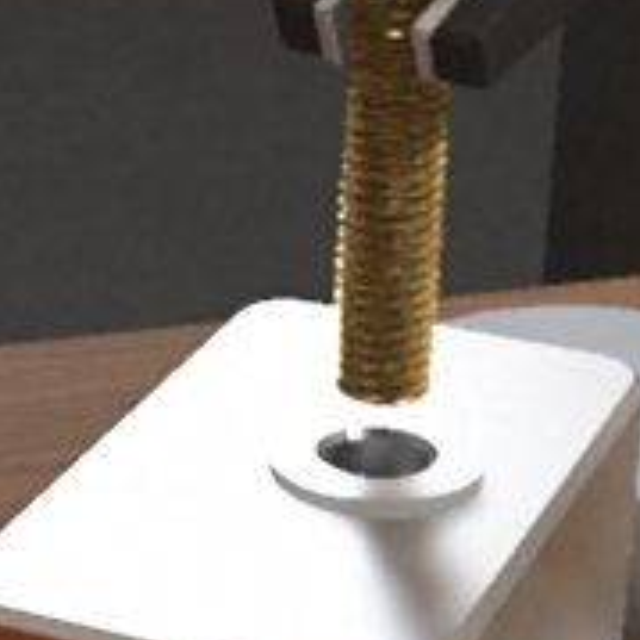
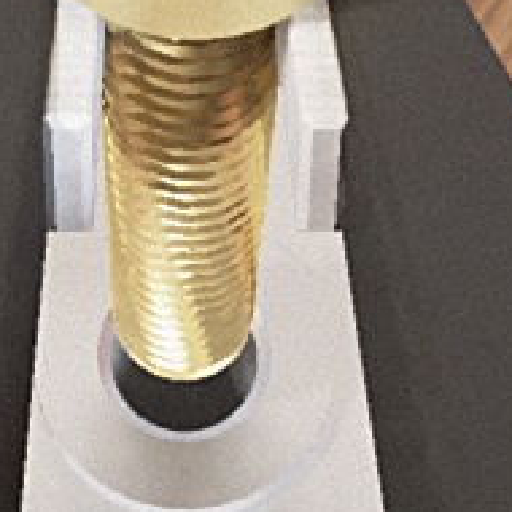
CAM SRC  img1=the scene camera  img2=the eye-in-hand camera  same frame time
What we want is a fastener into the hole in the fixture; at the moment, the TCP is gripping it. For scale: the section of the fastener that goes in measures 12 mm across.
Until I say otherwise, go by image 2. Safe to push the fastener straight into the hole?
Yes. It's lined up and straight, so guide it straight in.
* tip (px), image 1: (381, 389)
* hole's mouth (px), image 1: (376, 451)
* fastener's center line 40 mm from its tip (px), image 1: (399, 65)
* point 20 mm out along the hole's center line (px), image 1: (384, 297)
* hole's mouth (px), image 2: (184, 351)
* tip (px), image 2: (182, 311)
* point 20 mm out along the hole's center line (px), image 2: (187, 243)
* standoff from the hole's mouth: 8.2 mm
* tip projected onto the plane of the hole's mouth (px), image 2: (182, 352)
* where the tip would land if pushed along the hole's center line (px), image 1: (378, 451)
